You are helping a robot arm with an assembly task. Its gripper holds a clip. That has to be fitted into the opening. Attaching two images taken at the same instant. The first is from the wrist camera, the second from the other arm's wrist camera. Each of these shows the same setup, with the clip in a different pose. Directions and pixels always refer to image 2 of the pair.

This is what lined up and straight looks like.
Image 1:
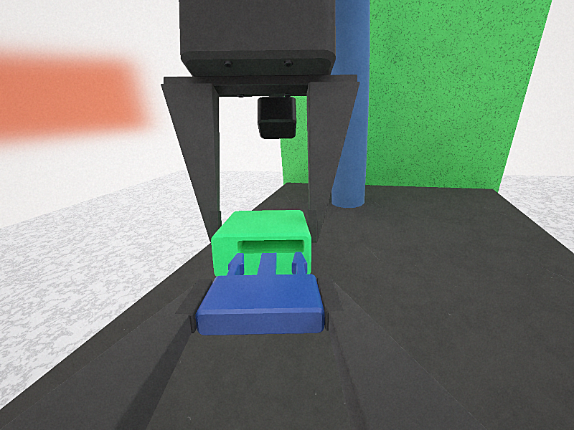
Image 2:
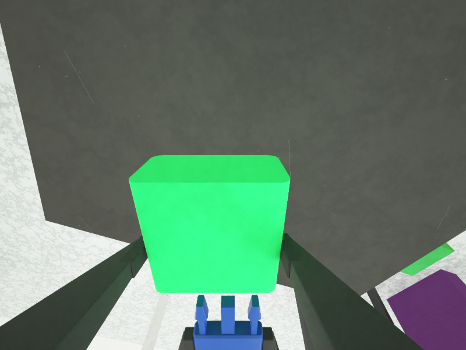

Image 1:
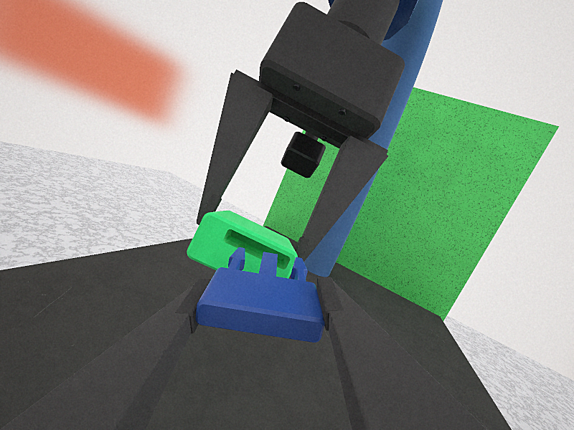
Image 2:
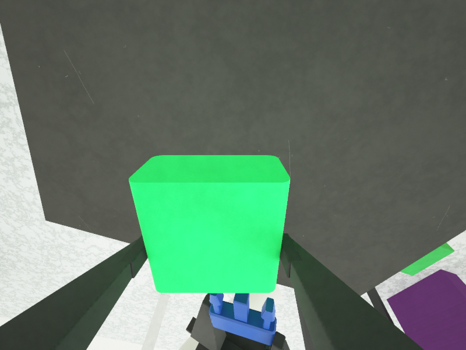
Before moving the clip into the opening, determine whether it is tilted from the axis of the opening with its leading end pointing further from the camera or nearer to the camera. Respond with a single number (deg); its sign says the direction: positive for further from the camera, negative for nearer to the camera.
-12
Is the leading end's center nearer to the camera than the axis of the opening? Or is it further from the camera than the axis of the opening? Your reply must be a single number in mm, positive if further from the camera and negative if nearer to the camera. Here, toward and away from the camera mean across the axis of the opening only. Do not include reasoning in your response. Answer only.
-0.6
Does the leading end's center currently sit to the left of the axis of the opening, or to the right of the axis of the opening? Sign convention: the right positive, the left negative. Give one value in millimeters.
7.2

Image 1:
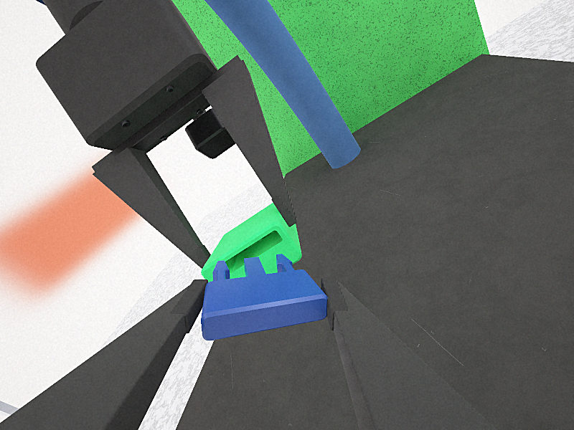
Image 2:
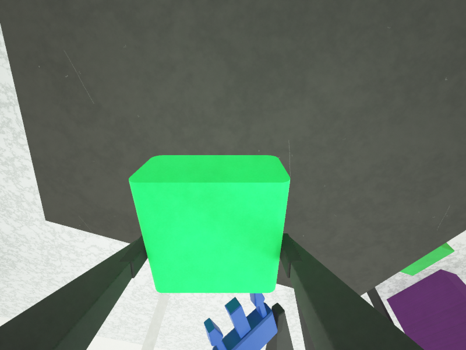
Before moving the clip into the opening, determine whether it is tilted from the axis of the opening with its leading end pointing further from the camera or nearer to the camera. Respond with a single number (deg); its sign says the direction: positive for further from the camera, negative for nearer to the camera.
-2
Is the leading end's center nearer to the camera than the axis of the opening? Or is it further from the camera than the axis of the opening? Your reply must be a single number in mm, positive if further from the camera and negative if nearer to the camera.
-0.9
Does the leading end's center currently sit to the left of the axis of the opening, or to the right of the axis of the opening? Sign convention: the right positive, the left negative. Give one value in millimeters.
2.6

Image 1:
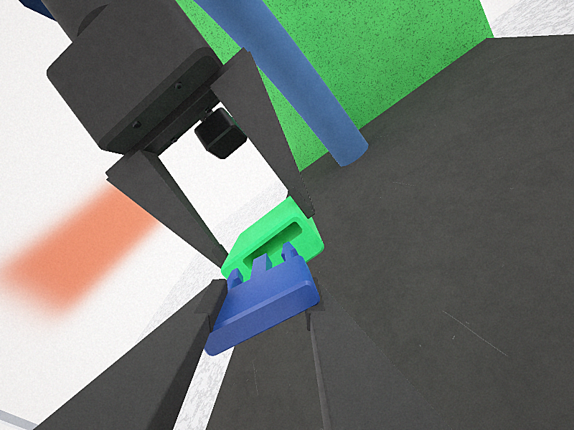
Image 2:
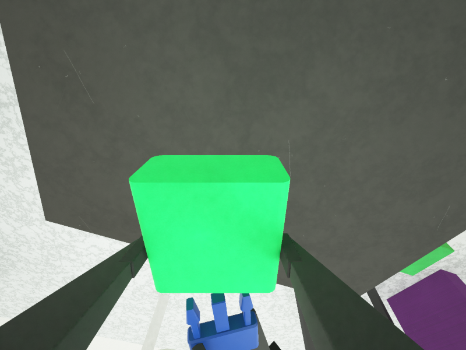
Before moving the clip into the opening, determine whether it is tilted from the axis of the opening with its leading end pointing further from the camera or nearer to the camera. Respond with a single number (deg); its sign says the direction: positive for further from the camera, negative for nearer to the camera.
1
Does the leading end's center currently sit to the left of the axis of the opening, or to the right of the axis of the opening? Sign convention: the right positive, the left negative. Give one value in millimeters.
-5.2

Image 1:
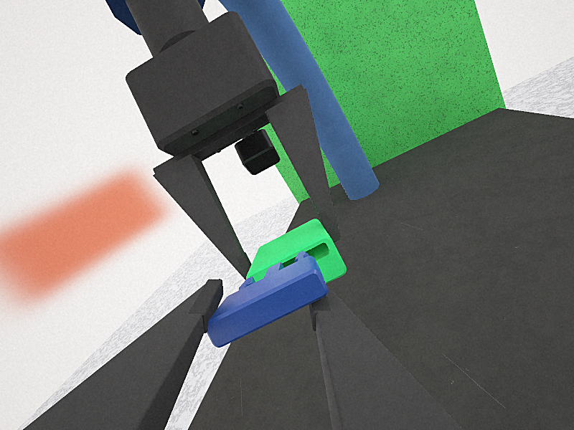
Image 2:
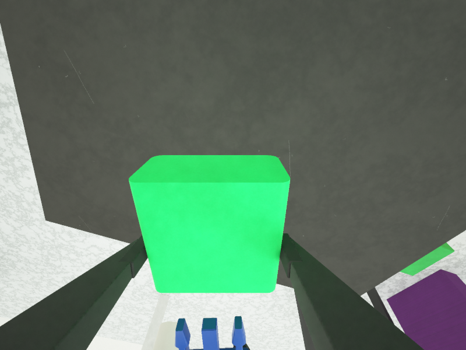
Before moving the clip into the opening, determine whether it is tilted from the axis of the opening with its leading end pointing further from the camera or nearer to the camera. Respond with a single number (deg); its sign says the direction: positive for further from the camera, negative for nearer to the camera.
7
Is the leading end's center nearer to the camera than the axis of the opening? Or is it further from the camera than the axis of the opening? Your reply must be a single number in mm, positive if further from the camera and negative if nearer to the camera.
-7.2
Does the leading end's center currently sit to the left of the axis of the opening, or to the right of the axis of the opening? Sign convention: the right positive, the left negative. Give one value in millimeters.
-10.1

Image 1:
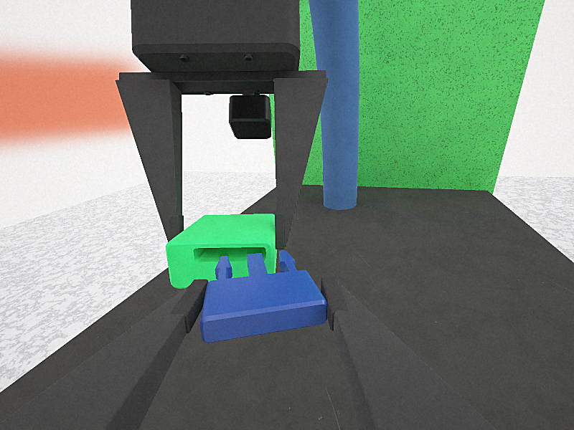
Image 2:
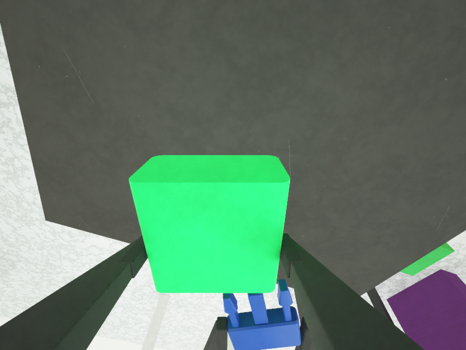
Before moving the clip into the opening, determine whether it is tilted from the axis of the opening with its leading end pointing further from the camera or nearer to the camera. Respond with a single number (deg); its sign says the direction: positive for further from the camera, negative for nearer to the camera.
-1
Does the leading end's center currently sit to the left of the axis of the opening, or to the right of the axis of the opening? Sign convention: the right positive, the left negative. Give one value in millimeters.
13.7
